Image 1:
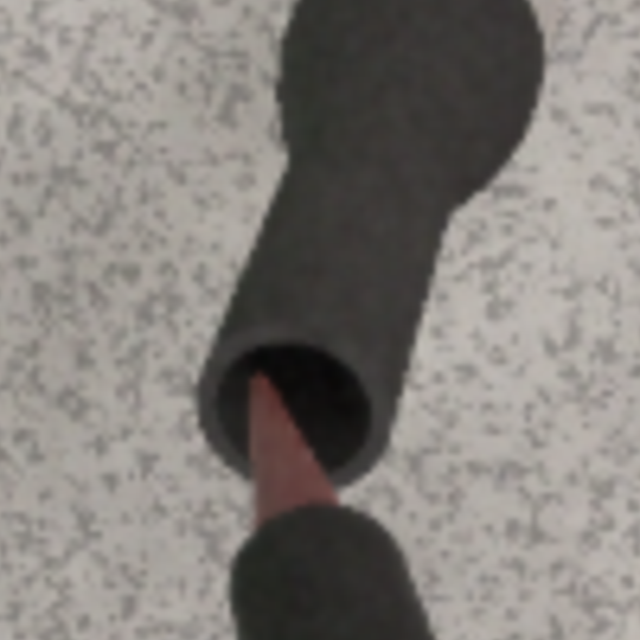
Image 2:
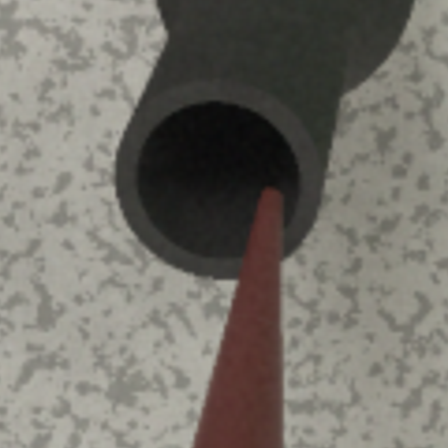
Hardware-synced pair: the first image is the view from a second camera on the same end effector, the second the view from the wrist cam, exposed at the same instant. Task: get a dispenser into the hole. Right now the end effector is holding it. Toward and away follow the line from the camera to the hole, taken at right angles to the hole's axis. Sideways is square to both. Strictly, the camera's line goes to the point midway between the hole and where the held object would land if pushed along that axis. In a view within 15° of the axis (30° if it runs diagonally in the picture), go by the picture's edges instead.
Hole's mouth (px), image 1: (293, 410)
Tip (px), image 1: (259, 384)
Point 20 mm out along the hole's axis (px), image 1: (251, 537)
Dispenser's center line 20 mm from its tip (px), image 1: (283, 469)
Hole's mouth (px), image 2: (218, 181)
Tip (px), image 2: (271, 196)
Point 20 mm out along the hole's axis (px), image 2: (191, 264)
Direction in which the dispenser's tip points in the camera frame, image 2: [0.02, -0.73, 0.69]
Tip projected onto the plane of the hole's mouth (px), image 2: (273, 186)
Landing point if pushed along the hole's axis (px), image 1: (264, 369)
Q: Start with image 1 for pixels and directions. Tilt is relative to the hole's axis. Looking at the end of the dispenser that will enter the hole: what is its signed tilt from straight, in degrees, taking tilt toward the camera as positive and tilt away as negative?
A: -15°
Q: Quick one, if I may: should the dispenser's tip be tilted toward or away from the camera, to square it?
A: Toward
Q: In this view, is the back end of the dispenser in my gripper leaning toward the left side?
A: No
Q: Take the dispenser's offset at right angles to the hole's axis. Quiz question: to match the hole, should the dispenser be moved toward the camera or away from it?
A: Away from it
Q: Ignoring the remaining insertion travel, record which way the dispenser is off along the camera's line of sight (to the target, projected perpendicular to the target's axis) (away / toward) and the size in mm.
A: Toward, 3 mm
